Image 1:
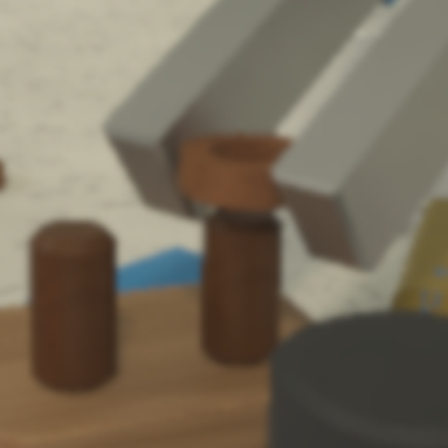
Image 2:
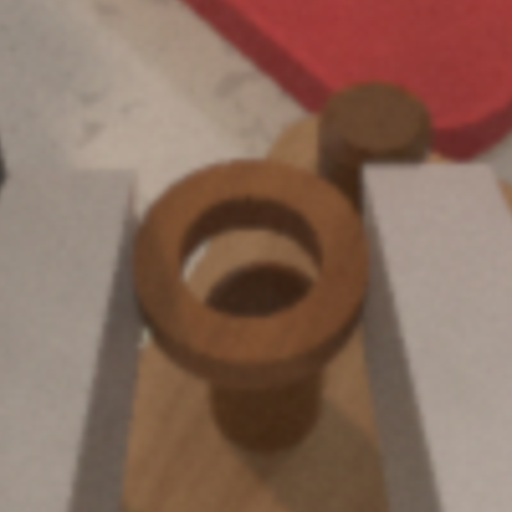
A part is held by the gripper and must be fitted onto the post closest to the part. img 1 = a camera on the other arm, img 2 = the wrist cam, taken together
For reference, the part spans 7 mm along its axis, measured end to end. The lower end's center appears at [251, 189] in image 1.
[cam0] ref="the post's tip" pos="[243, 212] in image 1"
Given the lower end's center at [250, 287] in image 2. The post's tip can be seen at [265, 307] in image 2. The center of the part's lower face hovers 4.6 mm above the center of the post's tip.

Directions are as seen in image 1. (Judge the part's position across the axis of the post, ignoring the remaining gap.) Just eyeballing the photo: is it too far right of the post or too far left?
It's too far right.
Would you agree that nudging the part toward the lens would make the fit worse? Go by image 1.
Yes
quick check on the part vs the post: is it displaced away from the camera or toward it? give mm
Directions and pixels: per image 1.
toward the camera, 1.0 mm
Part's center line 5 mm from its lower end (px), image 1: [252, 162]
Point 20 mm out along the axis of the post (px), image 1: [246, 102]
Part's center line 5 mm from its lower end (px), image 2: [250, 264]
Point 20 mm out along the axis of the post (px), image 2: [266, 211]
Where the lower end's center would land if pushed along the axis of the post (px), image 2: [251, 307]
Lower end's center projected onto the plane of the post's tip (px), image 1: [250, 214]
